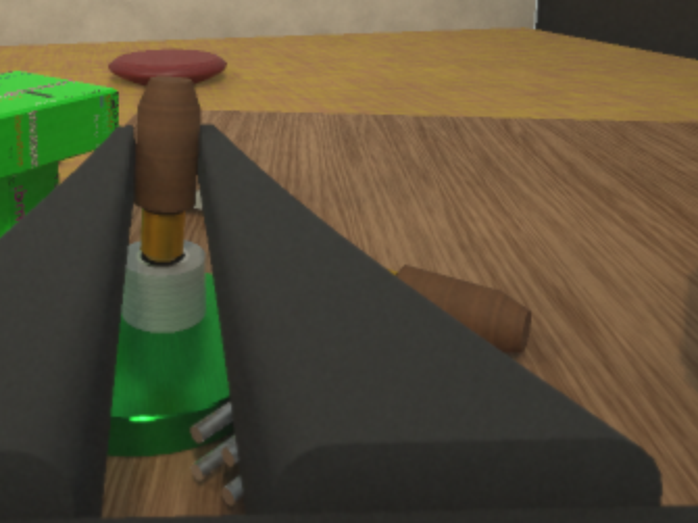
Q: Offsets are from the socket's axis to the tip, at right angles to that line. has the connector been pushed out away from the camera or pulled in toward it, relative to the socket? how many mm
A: pulled in toward the camera, 3.1 mm
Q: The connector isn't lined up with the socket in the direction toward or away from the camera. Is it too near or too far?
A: Too near
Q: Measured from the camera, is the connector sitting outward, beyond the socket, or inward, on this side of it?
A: Inward
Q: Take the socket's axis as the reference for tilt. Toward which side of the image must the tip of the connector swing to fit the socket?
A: Right
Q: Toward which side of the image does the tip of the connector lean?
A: Left
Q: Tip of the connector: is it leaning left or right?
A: Left.
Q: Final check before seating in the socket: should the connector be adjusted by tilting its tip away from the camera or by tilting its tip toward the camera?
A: It should be adjusted by tilting its tip 3° away from the camera.
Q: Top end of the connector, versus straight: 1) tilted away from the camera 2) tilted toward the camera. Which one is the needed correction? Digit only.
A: 2
